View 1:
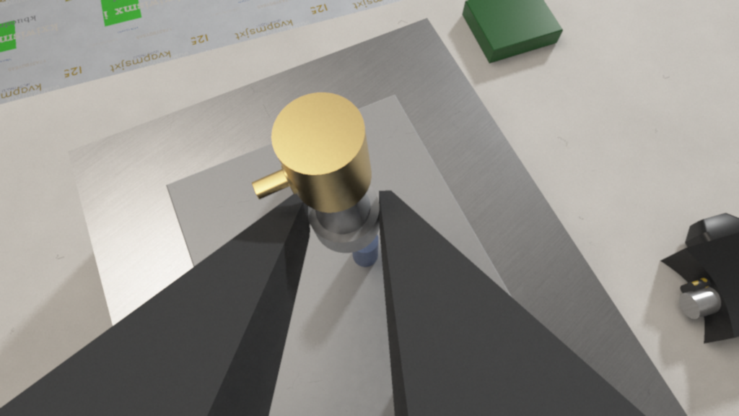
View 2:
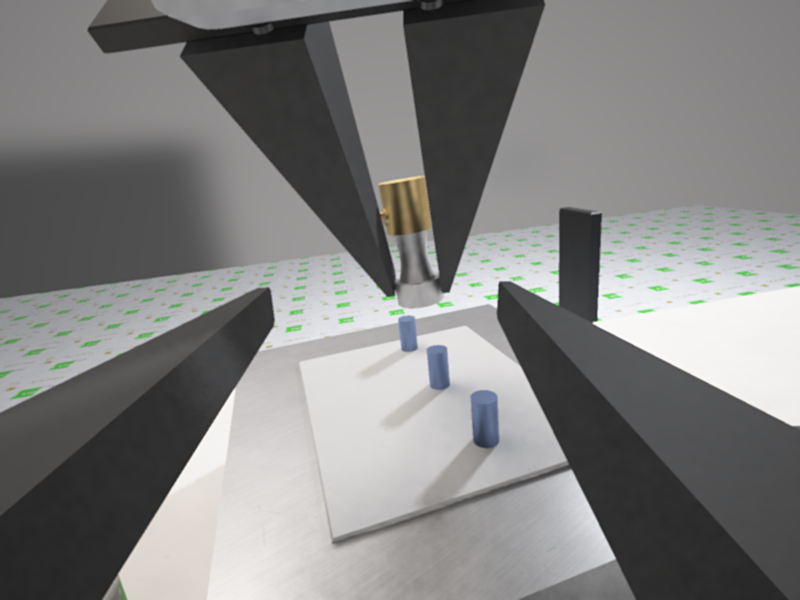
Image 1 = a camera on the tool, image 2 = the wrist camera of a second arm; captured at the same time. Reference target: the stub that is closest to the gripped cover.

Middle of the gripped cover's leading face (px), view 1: [347, 220]
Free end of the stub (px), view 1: [364, 239]
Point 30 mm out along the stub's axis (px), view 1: [363, 209]
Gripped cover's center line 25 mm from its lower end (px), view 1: [336, 189]
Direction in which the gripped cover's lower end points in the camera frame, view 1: [0.07, 0.37, 0.93]
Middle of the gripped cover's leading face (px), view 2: [421, 300]
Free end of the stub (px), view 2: [436, 349]
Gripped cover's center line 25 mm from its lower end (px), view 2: [412, 248]
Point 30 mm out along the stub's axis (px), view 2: [432, 291]
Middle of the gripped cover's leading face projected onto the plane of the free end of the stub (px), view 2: [425, 351]
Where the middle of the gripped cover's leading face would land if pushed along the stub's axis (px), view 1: [350, 245]

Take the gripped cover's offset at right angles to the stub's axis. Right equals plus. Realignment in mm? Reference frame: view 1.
5.5 mm

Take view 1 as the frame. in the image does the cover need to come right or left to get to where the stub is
right

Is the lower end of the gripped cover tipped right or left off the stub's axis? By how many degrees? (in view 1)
4 deg right

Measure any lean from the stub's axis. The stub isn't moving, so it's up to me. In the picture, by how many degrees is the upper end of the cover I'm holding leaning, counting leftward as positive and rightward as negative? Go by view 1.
4°

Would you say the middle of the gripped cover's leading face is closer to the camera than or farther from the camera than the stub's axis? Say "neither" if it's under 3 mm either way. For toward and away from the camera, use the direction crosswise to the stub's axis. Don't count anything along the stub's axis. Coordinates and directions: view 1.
neither

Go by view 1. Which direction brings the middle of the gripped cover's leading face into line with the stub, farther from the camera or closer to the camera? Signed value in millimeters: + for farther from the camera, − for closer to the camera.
2.0
